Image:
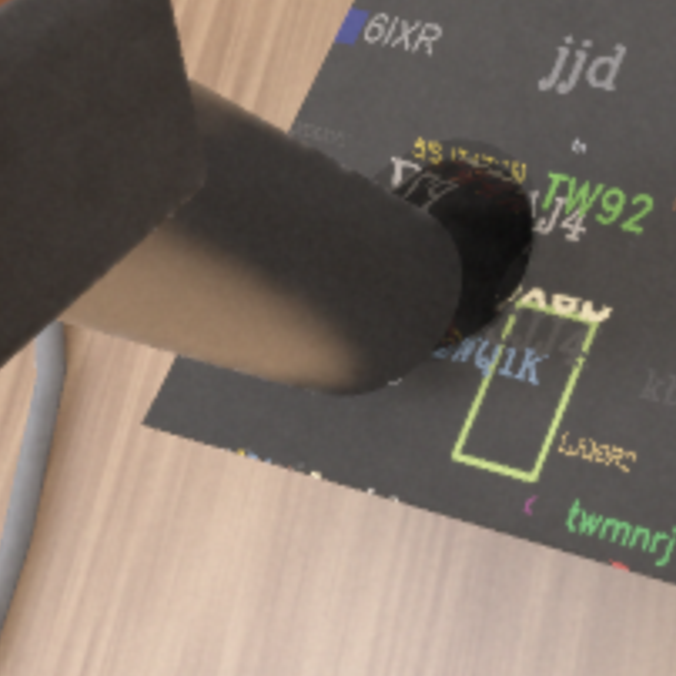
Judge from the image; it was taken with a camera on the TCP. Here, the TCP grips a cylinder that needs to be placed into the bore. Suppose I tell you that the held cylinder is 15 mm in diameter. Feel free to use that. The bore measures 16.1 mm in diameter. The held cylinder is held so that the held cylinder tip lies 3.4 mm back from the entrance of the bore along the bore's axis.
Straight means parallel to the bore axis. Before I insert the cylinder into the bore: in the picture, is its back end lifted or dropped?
Lifted
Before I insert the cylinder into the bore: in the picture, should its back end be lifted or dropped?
Dropped
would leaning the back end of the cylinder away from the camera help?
yes
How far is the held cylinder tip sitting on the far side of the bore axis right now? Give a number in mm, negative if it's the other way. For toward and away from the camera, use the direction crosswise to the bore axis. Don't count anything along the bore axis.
0.2
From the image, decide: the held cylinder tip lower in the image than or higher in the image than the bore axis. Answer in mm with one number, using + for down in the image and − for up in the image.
5.1
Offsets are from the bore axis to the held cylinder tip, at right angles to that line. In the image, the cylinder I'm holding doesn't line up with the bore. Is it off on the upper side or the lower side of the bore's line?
lower
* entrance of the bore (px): (432,248)
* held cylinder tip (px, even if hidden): (374,300)
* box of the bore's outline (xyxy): [340, 153, 525, 349]
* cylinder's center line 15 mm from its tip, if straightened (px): (245,260)
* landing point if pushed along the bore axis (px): (399,309)
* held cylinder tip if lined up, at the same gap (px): (408,239)
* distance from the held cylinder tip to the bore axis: 5.1 mm
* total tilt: 9 deg
